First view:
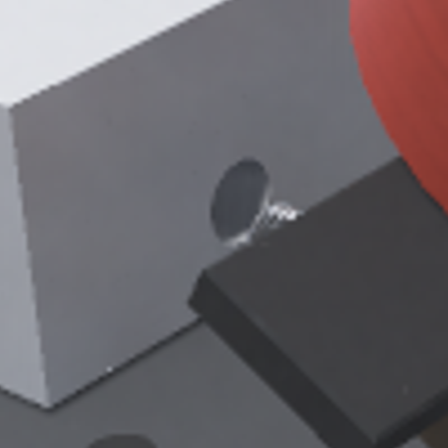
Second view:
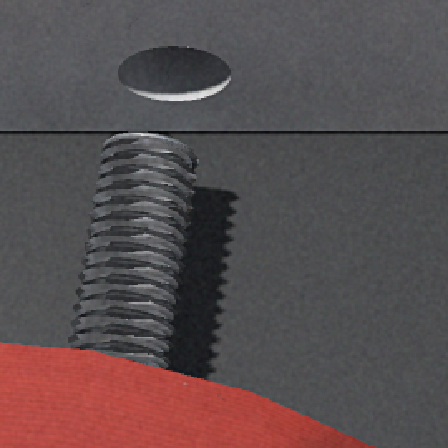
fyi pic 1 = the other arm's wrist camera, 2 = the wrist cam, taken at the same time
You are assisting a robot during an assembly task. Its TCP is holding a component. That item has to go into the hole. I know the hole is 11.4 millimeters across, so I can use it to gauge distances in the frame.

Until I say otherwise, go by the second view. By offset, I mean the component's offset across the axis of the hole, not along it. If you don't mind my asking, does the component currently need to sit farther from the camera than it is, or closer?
closer
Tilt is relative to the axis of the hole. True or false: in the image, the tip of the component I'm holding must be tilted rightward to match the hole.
False
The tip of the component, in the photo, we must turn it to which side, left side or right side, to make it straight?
left
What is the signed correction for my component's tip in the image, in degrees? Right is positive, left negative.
-7°
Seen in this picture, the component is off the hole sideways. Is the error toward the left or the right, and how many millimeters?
Toward the left, 2.3 mm
